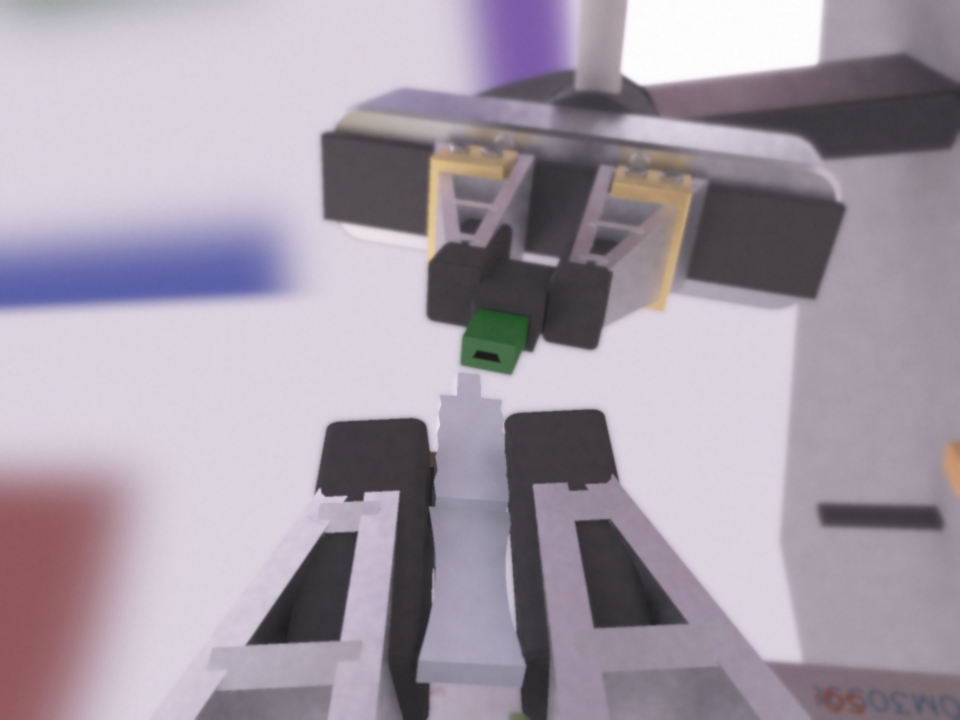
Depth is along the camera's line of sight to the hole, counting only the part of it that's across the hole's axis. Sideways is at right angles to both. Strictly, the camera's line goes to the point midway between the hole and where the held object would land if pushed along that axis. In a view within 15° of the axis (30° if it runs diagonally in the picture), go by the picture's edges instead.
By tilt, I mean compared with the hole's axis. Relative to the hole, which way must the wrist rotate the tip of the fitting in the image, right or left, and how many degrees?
Right, 14 degrees

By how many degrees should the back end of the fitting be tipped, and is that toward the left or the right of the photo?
14°, toward the left.

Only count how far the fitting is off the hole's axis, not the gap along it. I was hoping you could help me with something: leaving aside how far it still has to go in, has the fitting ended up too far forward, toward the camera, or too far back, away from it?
forward
